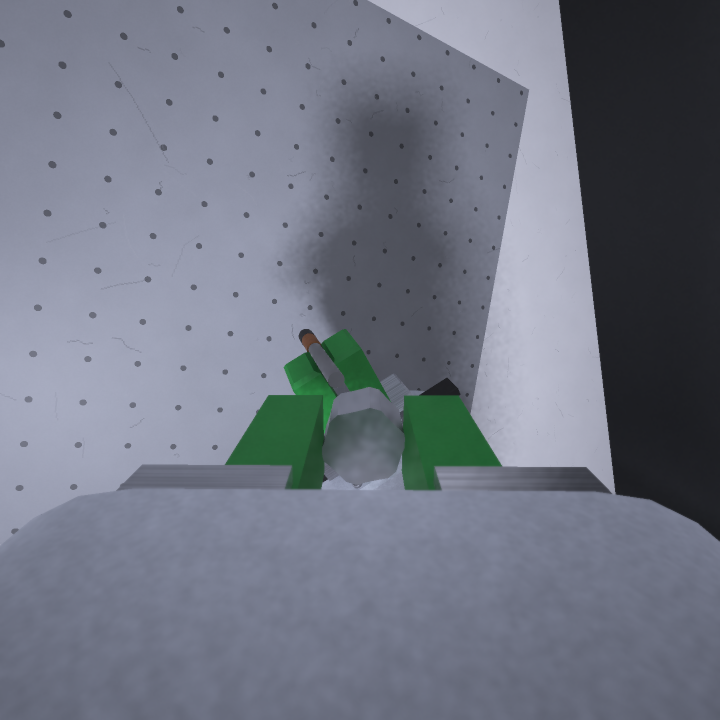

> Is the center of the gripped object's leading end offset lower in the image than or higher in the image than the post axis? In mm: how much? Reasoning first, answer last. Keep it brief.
Leading end at [363, 421], post at [336, 380]
Gap along the axis ≈ 34.2 mm
Pushed straight on, it lands at [337, 382]
Its miss has a component of 3.0 px toward the bottom of the picture
Scale that way ≈ 2.66 px/mm
Offset = 3.0 / 2.66 = 1.1 mm
So: Lower, 1.1 mm
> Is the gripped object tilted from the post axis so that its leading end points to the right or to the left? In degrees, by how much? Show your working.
Leading end at [363, 421]
10 mm back along its center line: [363, 437]
If it were straight, that would be at [374, 437]
The difference has a component of 10.3 px to the left
At about 3.75 px/mm, that's 10.3 / 3.75 = 2.7 mm
Its rear end leans asin(2.7 / 10) = 16° that way, so its leading end points to the right
So: Right, 16°
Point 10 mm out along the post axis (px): [342, 389]
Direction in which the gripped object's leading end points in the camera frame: [0.01, -0.27, 0.96]
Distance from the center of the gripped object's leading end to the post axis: 1.2 mm
